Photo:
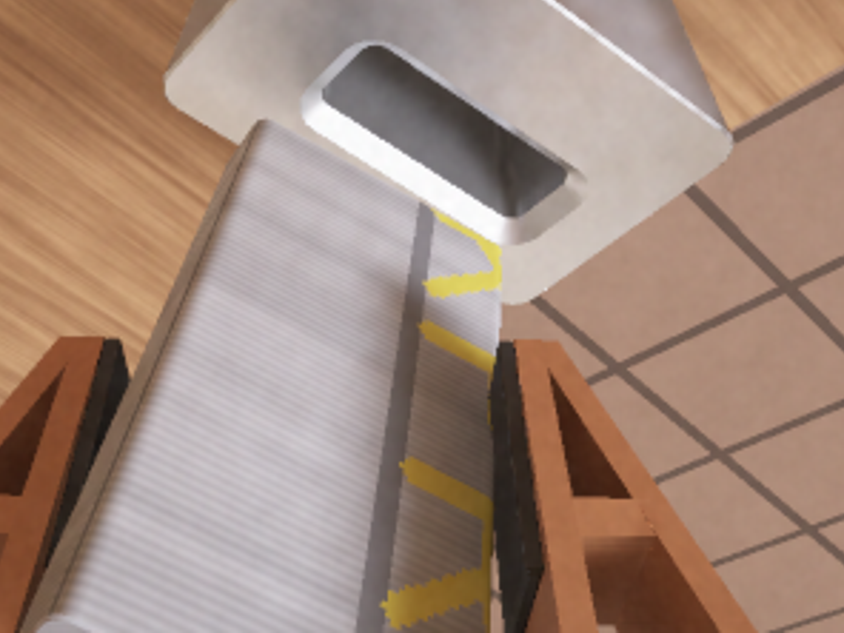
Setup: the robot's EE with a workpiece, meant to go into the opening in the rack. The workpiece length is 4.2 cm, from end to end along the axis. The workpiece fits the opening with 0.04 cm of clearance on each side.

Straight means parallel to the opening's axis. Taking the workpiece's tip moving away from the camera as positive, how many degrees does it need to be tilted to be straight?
-3°
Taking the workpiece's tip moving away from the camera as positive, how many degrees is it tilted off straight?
3°
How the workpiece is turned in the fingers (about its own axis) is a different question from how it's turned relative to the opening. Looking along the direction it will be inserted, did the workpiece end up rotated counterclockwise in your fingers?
No
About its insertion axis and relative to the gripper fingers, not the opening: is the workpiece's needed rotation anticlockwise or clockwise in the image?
anticlockwise
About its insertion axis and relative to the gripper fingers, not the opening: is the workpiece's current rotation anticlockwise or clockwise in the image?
clockwise
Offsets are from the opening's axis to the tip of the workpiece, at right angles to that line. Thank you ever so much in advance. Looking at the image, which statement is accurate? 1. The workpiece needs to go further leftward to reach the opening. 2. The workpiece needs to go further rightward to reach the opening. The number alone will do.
2
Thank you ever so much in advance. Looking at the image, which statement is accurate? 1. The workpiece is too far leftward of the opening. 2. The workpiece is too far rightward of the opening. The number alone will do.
1
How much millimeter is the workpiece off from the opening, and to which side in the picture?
8.3 mm to the left
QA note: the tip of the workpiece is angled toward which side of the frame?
Right
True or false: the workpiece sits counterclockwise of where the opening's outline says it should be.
True.
